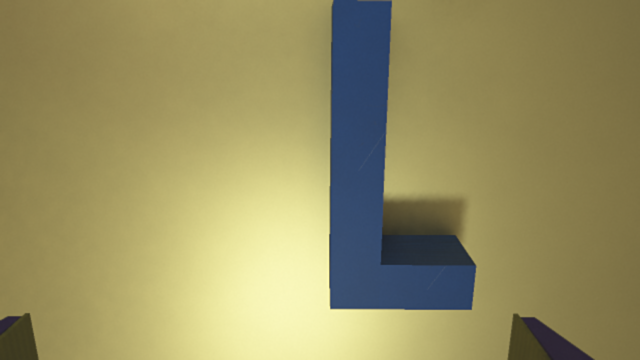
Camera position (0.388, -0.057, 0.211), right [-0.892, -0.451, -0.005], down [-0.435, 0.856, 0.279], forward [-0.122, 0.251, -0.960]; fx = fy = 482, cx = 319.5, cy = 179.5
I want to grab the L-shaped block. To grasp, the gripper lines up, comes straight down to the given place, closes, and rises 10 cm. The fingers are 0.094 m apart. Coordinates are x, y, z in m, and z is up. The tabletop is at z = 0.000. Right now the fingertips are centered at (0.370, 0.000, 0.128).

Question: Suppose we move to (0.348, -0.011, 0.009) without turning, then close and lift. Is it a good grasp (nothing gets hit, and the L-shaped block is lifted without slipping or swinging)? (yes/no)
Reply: yes

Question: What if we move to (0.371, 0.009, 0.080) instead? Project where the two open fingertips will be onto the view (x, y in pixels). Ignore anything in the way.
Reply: (116, 272) and (429, 272)

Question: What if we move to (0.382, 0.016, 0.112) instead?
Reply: (6, 342) and (403, 342)

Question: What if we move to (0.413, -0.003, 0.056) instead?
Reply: (39, 156) and (322, 155)
